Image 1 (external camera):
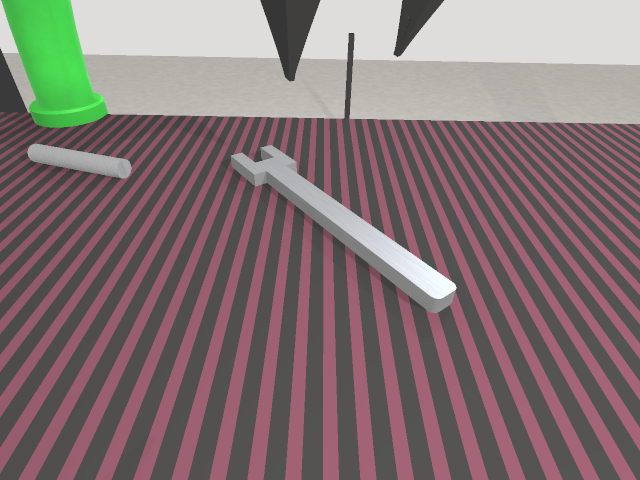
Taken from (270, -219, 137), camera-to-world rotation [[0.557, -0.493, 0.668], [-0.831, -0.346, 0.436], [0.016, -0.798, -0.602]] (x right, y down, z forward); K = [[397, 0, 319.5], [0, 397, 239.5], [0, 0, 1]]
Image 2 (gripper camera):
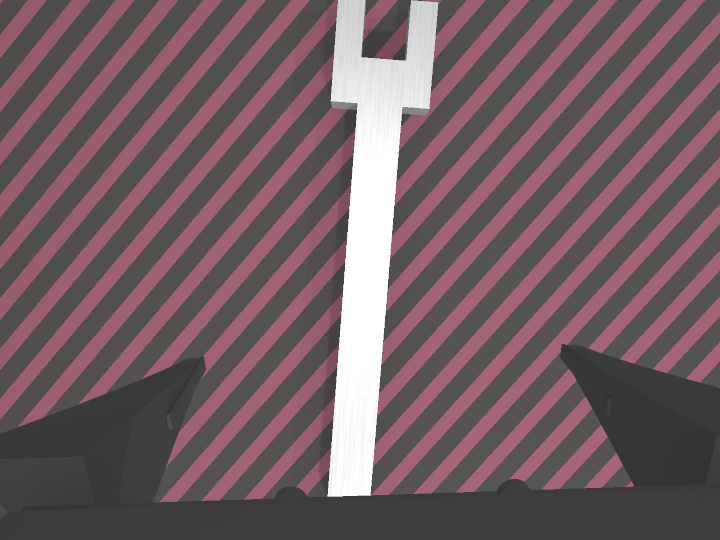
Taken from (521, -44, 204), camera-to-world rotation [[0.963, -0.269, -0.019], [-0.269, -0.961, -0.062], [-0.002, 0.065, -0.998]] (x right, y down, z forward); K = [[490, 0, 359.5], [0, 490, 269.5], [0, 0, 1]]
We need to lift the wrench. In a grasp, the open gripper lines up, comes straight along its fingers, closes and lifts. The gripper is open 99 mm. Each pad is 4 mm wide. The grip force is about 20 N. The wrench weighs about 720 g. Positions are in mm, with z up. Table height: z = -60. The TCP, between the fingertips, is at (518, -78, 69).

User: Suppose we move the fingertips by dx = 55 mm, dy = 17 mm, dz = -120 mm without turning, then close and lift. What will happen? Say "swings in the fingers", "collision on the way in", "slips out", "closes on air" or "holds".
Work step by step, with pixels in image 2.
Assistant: Open fingertips: (370, 244) and (560, 237)
Their height above the table: 9 mm
Way in: a finger hits the wrench at (370, 250).
Answer: collision on the way in

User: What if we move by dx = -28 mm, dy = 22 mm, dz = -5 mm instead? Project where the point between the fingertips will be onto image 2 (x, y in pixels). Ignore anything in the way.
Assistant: (267, 307)

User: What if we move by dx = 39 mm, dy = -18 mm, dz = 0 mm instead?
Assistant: (534, 381)
